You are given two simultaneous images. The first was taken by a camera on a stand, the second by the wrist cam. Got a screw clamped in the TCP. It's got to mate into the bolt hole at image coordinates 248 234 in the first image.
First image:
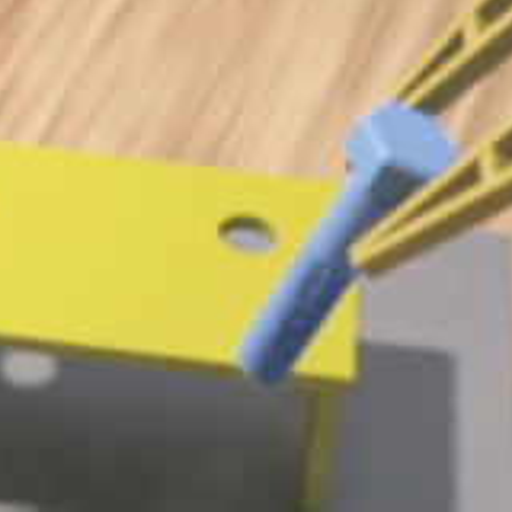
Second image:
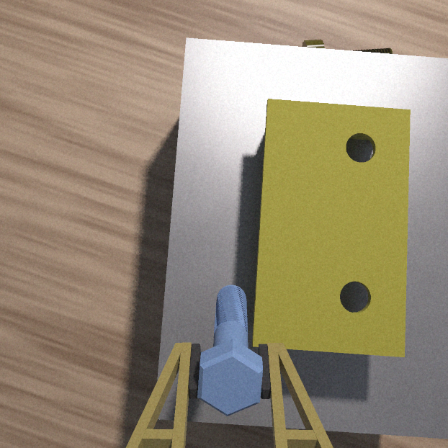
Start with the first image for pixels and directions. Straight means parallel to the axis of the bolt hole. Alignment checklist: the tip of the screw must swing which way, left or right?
right

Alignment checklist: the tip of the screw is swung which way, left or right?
left

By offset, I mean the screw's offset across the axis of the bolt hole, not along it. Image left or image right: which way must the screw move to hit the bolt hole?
Image left

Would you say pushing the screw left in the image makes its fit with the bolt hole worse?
No

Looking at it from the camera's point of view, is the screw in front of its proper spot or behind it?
front

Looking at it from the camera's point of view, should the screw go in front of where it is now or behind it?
behind
